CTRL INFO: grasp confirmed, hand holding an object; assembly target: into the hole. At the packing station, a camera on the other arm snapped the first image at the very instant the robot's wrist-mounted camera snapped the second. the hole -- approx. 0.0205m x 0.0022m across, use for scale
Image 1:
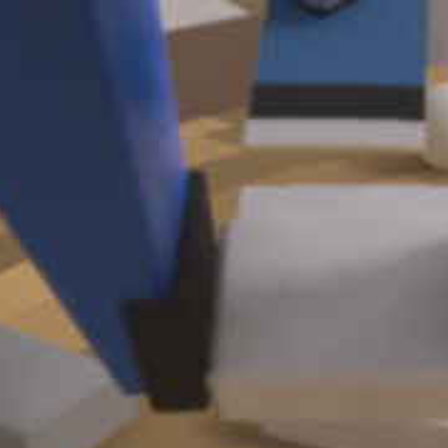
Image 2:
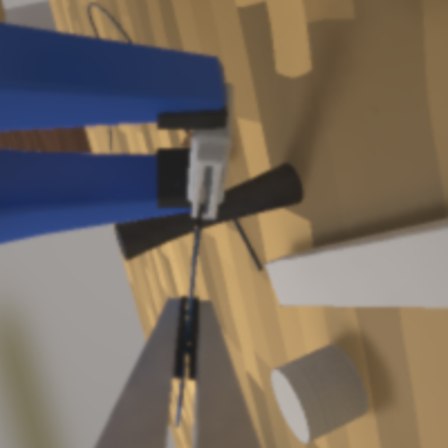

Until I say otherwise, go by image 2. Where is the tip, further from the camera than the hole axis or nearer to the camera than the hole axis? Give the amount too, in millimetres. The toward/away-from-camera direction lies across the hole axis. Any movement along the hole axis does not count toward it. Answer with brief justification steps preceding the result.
Image 2: tip at (199,209), hole at (206,192)
Image 1: tip at (333,148), hole at (358,201)
Let g be the gap along the axis, d the offset away from image 2's camera, and s the offset to the right in image 2
s ≈ -1.3 mm
In image 2 it looks 4.0 mm out along the axis: 0.83 g + 0.56 d = 4.0
In image 1 it looks -2.6 mm across the axis (right is positive): 1.0 d - 0.02 s = -2.6
Solving: g = 6.6 mm, d = -2.6 mm
Answer: Nearer, 2.6 mm

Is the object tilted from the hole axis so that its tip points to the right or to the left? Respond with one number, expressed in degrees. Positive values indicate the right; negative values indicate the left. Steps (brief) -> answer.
Tip at (199,209)
30 mm back along its center line: (186,342)
If it were straight, that would be at (188,340)
The difference has a component of 2.5 px to the left
At about 5.11 px/mm, that's 2.5 / 5.11 = 0.5 mm
Its tail end leans asin(0.5 / 30) = 1° that way, so its tip points to the right
Answer: 1

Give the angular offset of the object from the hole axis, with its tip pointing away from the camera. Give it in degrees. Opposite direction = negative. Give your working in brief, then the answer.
Tip at (199,209)
30 mm back along its center line: (186,342)
If it were straight, that would be at (188,340)
The difference has a component of 2.3 px further from the camera
At about 1.79 px/mm, that's 2.3 / 1.79 = 1.3 mm
Its tail end leans asin(1.3 / 30) = 2° that way, so its tip points nearer to the camera
Answer: -2

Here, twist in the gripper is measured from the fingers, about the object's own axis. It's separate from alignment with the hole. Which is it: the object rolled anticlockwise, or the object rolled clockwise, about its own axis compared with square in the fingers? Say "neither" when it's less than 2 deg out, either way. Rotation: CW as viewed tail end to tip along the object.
neither
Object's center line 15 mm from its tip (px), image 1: (341,59)
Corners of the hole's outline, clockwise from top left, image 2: (204,166), (214,167), (208,215), (199,214)
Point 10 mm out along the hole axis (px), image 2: (203,228)
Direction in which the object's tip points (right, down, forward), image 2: [0.09, -0.82, 0.57]
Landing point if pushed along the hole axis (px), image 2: (201,185)
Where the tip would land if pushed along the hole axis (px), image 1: (332,193)

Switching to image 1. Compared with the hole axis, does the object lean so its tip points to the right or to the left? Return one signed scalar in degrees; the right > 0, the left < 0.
-2

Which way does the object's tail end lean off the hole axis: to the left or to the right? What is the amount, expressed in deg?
Right, 2 deg
